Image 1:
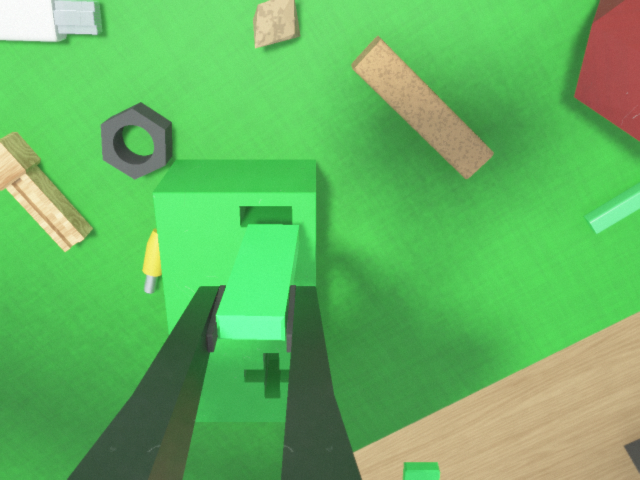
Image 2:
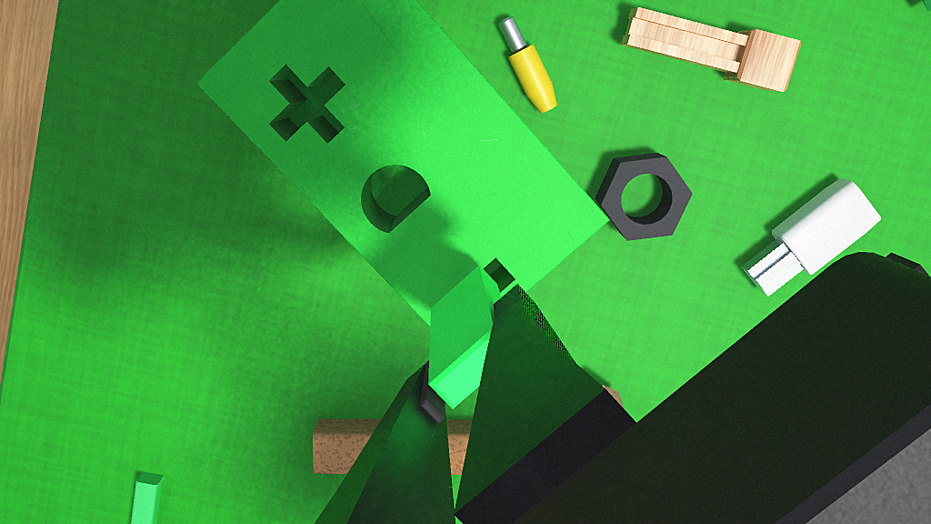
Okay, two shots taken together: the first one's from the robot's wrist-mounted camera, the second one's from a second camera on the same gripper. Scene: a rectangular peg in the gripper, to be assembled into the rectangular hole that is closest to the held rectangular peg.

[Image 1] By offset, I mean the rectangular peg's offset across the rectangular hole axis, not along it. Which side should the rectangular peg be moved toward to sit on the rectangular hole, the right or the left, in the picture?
left

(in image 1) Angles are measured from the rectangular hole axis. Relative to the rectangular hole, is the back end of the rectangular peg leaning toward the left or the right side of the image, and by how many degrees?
Toward the left side, 2 degrees

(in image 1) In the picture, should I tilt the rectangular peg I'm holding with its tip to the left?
Yes

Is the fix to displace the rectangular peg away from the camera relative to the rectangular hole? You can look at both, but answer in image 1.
No

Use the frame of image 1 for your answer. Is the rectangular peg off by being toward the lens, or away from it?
Away from the lens, 3.0 mm.
